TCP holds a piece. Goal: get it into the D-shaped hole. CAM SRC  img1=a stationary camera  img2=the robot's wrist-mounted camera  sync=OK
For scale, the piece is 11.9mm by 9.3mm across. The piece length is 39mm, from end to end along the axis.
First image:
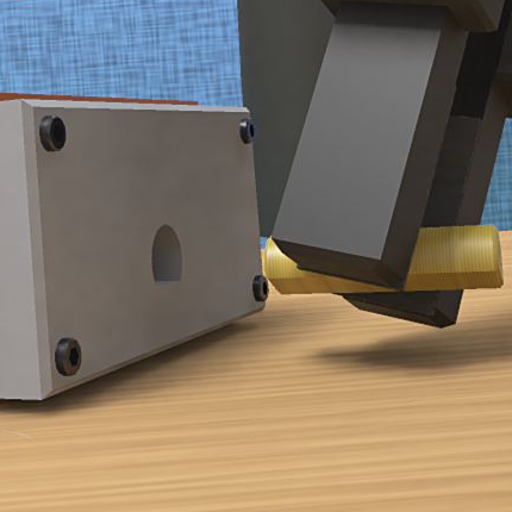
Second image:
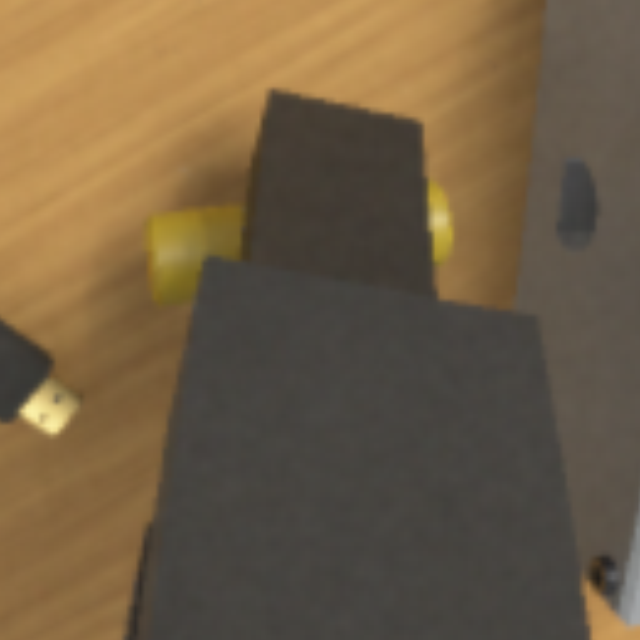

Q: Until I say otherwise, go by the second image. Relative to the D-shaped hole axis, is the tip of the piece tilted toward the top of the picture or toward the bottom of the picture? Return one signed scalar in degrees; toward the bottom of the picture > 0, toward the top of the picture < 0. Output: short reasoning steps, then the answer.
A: Tip at [437, 221]
30 mm back along its center line: [217, 252]
If it were straight, that would be at [216, 227]
The difference has a component of 25.5 px toward the bottom of the picture
At about 7.83 px/mm, that's 25.5 / 7.83 = 3.3 mm
Its tail end leans asin(3.3 / 30) = 6° that way, so its tip points toward the top of the picture
=> -6
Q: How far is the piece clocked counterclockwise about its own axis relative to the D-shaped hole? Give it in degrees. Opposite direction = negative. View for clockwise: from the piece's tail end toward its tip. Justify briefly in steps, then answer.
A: Across its tip, its midline runs from [433, 250] to [442, 191]
Matched to the D-shaped hole, that would run from [438, 258] to [436, 184]
So it's rolled about 23° clockwise
=> -23
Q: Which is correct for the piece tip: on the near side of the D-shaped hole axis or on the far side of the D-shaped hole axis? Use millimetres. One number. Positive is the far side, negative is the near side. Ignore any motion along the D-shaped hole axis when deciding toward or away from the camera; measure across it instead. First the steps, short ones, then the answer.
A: The second image: tip at [437, 221], D-shaped hole at [573, 205]
The first image: tip at [271, 268], D-shaped hole at [167, 261]
Let g be the gap along the axis, d the offset away from the second image's camera, and s the offset downward in the second image
s ≈ 1.6 mm
In the second image it looks 18.3 mm out along the axis: 0.88 g + 0.47 d = 18.3
In the first image it looks 1.8 mm across the axis (down is positive): 0.92 d - 0.39 s = 1.8
Solving: g = 19.4 mm, d = 2.6 mm
=> +2.6
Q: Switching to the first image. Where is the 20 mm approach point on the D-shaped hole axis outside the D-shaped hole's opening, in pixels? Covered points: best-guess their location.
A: [269, 258]
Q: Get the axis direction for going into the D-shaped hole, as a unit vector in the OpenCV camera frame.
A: [-0.87, 0.10, 0.47]
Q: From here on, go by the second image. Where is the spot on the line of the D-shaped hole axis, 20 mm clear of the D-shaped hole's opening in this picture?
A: [439, 209]
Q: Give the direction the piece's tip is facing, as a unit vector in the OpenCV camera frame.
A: [0.96, -0.11, 0.27]
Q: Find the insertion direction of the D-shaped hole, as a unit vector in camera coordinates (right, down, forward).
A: [0.96, 0.00, 0.29]
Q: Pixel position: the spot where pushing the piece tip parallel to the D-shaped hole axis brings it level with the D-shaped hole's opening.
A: [565, 217]
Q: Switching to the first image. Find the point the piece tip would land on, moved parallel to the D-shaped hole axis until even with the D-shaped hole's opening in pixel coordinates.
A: [173, 271]
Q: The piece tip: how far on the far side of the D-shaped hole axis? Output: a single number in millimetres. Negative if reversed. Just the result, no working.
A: +2.5
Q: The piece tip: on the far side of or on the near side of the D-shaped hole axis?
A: Far side
